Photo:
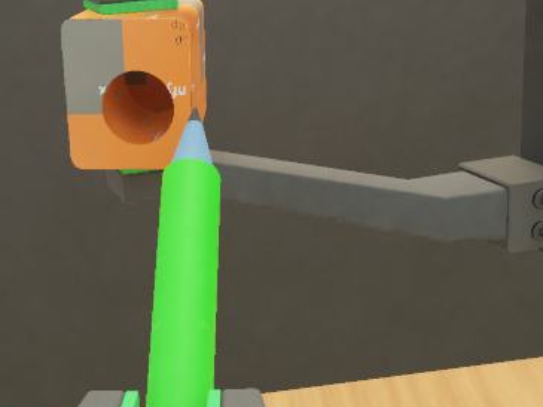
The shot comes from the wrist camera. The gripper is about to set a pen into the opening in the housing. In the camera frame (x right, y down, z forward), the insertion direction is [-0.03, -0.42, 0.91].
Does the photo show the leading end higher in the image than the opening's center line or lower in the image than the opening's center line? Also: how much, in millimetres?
0.1 mm lower

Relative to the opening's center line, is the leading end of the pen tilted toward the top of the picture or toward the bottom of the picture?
Up

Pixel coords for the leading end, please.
[195, 109]

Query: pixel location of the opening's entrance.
[138, 108]

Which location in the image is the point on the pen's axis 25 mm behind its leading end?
[190, 205]

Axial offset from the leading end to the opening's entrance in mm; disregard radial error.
Unclear from nearly end-on: about 0 to 11 mm. A side view would help.

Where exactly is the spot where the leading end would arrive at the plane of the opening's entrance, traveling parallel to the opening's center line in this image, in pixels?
[195, 108]
